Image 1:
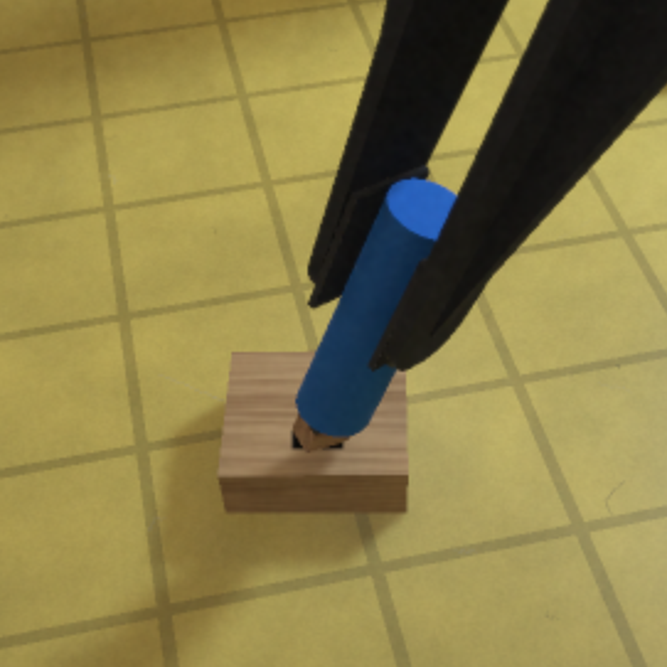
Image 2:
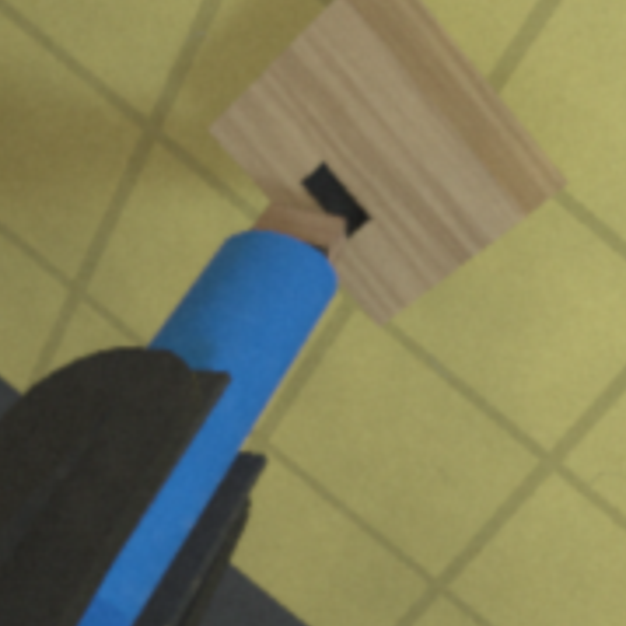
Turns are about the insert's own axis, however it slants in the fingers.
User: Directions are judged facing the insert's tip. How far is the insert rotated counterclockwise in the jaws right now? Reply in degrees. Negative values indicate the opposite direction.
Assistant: 12
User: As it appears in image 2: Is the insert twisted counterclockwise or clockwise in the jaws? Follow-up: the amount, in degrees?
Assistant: 12° clockwise
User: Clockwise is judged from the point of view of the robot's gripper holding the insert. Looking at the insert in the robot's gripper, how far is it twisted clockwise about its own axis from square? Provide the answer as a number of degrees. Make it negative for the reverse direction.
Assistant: 12
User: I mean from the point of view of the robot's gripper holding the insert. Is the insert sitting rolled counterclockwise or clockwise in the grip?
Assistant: clockwise
